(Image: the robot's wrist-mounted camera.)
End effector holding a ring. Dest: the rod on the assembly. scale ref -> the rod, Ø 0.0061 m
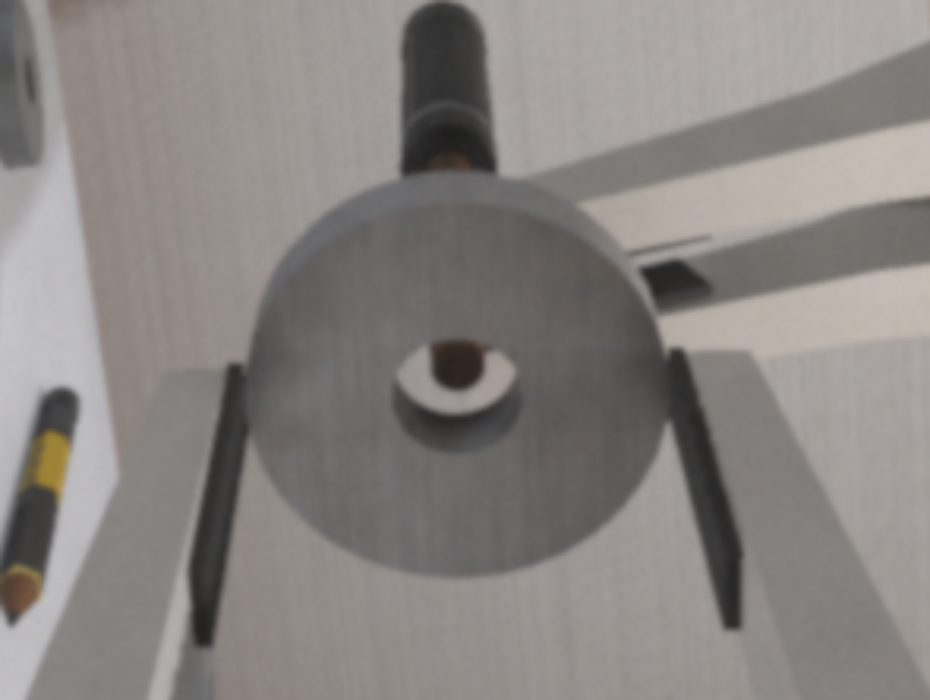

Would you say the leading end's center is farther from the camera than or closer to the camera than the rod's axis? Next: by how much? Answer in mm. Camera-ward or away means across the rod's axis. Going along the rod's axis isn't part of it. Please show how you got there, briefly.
Leading end at (455, 357), rod at (457, 370)
Gap along the axis ≈ 2.1 mm
Pushed straight on, it lands at (455, 347)
Its miss has a component of 23.5 px closer to the camera
Scale that way ≈ 8.2 px/mm
Offset = 23.5 / 8.2 = 2.9 mm
So: closer, 2.9 mm
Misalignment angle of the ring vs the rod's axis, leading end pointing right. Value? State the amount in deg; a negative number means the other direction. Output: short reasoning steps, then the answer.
Leading end at (455, 357)
10 mm back along its center line: (457, 408)
If it were straight, that would be at (457, 408)
The difference has a component of 0.0 px right
At about 9.85 px/mm, that's 0.0 / 9.85 = 0.0 mm
Its tail end leans asin(0.0 / 10) = 0° that way
So: 0
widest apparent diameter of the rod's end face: 44 px
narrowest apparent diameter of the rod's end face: 39 px
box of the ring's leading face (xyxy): [252, 170, 658, 532]
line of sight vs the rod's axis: 31°
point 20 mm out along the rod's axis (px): (462, 478)
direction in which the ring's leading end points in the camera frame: [0.01, -0.28, 0.96]
